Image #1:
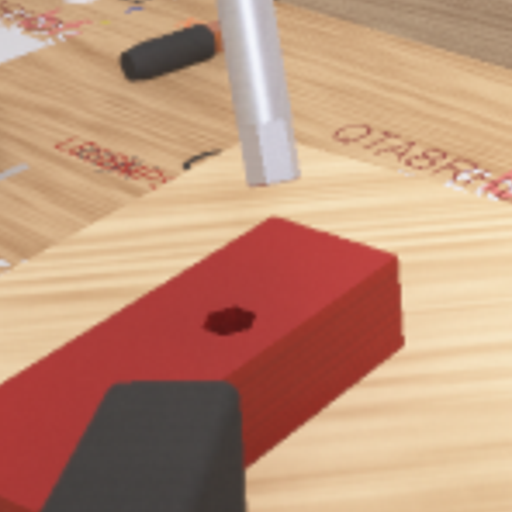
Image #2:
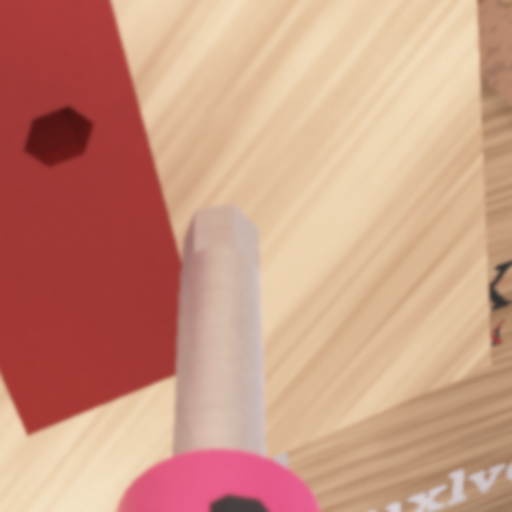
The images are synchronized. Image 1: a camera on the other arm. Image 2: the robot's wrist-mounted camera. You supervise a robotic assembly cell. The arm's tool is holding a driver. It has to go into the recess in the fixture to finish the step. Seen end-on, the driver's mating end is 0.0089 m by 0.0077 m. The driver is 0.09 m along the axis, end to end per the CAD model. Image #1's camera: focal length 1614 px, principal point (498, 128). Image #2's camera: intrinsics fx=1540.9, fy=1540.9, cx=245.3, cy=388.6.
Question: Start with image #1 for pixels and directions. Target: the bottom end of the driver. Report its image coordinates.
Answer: (274, 183)
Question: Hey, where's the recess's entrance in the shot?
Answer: (229, 321)
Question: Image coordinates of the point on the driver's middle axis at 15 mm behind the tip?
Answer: (259, 90)
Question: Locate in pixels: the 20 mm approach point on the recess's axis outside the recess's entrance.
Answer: (216, 217)
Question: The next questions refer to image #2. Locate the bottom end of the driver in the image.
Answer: (220, 232)
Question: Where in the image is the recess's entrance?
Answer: (58, 137)
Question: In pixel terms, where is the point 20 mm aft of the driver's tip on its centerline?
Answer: (220, 332)
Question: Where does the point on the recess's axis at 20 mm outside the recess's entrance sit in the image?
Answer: (108, 237)
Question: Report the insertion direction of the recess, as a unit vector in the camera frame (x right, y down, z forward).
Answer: [-0.37, -0.70, 0.62]
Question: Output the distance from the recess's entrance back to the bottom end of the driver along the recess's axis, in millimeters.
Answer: 28.2
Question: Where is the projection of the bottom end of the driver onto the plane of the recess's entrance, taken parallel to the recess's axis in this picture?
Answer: (140, 91)
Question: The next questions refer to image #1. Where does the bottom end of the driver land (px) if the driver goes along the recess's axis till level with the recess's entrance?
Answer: (290, 334)
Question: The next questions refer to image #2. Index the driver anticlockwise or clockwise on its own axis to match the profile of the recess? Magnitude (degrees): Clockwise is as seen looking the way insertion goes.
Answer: 1.3° anticlockwise
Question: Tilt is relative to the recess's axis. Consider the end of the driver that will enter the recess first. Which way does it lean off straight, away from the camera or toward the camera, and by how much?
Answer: Away from the camera, 17.8°
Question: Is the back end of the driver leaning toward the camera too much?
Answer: Yes
